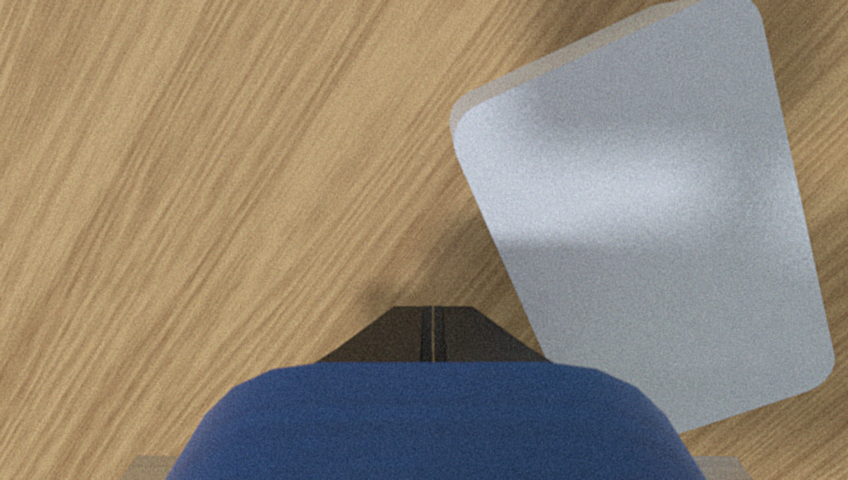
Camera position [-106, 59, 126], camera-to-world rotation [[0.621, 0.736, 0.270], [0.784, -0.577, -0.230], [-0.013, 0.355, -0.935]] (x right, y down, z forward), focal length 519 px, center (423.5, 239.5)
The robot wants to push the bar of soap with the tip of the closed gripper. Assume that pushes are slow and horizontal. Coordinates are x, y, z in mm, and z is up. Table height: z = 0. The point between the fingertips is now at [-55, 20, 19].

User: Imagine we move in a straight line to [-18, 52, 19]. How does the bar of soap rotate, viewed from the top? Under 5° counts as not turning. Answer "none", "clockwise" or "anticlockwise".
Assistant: anticlockwise

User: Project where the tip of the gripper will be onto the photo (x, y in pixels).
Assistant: [633, 363]

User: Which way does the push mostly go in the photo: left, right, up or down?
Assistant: right

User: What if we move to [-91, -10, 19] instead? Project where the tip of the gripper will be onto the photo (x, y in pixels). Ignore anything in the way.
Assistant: [237, 294]

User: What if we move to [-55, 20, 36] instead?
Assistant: [433, 374]

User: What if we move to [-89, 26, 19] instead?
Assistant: [360, 209]
